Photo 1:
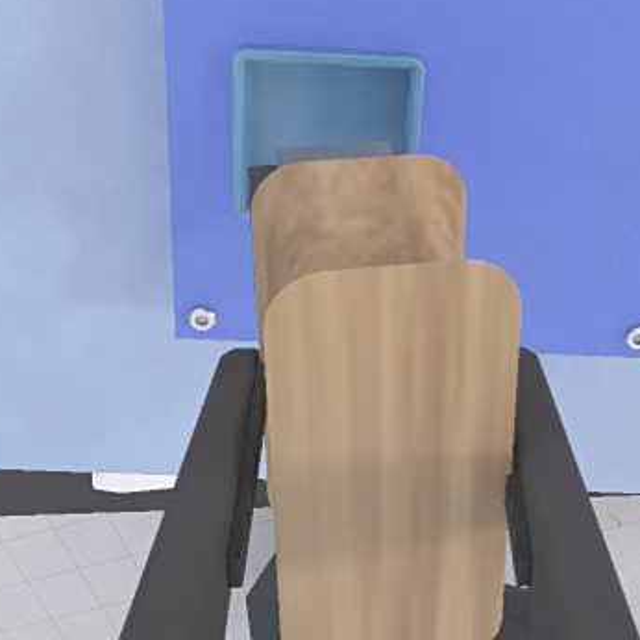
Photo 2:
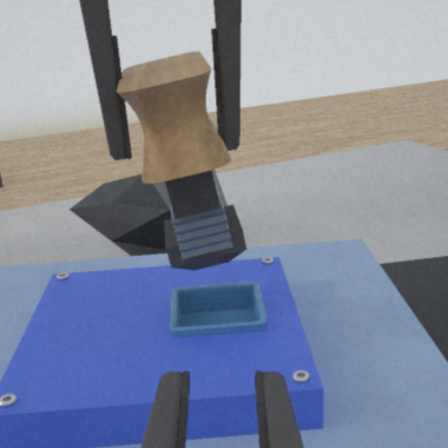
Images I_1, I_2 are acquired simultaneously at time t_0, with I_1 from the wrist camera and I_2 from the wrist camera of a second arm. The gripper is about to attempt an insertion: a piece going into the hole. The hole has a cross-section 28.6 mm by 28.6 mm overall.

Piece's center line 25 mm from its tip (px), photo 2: (193, 194)
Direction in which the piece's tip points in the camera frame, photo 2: [0.21, 0.87, 0.44]
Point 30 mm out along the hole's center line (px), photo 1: (317, 226)
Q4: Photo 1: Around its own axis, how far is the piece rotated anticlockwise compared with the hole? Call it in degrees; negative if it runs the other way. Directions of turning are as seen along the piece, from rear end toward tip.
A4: +3
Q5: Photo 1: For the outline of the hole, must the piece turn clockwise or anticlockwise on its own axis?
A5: Clockwise
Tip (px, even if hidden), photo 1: (328, 216)
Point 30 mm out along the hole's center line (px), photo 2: (210, 224)
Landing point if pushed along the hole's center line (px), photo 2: (212, 295)
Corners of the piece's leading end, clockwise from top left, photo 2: (192, 256), (224, 248), (228, 262), (194, 270)
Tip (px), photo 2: (209, 259)
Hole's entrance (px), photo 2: (216, 303)
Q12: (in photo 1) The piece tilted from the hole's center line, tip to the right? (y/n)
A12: No
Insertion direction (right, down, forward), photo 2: [0.06, 0.91, 0.42]
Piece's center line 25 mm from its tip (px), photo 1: (347, 295)
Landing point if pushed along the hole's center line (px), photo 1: (331, 177)
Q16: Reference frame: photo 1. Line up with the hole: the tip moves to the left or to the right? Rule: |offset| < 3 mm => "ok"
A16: ok
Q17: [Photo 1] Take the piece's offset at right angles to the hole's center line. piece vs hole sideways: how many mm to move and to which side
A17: 2 mm, left
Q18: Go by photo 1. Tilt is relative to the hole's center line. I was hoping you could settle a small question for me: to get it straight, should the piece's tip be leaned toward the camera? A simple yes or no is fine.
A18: Yes
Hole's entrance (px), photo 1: (325, 142)
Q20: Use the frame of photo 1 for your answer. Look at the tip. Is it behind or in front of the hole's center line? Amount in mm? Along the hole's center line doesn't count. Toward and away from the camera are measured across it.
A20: Behind, 7 mm
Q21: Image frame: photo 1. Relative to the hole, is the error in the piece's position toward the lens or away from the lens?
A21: Away from the lens
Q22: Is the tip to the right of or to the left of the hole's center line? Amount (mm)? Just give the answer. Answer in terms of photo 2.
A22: Left, 1 mm
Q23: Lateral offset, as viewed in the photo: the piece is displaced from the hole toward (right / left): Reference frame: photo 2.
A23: Left
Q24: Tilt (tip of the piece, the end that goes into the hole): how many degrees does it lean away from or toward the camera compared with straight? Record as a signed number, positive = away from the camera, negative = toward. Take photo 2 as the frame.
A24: 2°
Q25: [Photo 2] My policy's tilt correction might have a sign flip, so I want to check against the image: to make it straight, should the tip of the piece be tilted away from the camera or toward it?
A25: The tip should be tilted toward the camera.
